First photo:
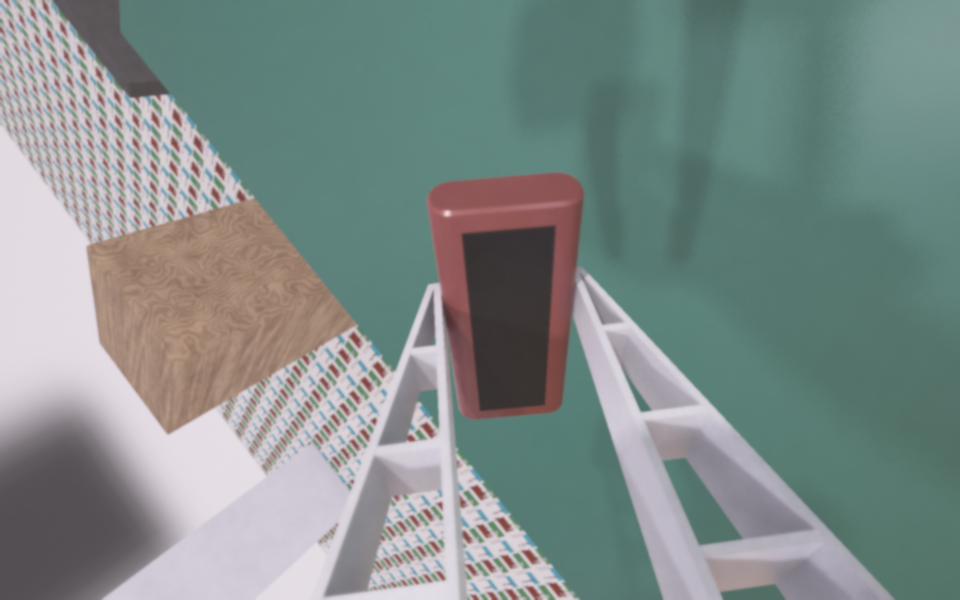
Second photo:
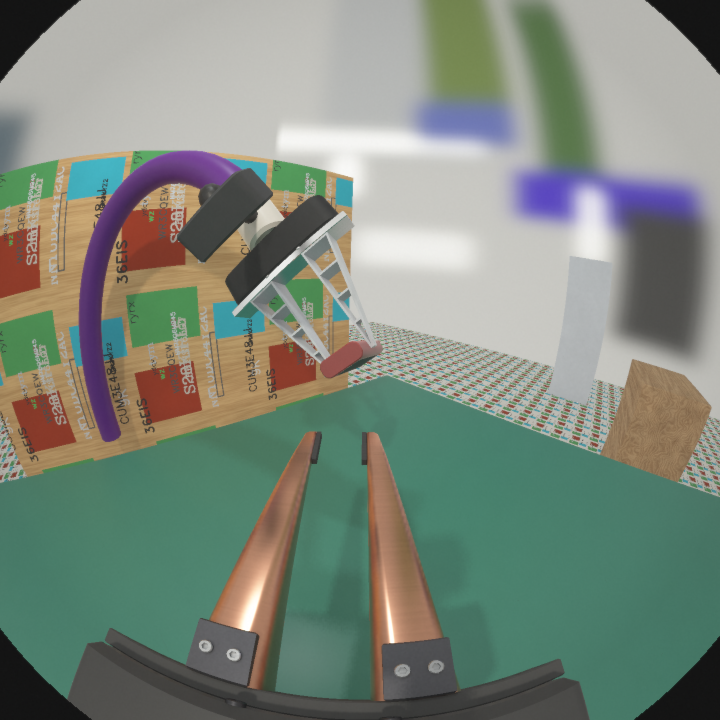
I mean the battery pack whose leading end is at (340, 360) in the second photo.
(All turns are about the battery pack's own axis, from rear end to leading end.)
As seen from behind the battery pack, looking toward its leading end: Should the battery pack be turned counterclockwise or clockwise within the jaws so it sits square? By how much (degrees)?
2° clockwise
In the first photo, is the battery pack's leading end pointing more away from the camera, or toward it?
toward
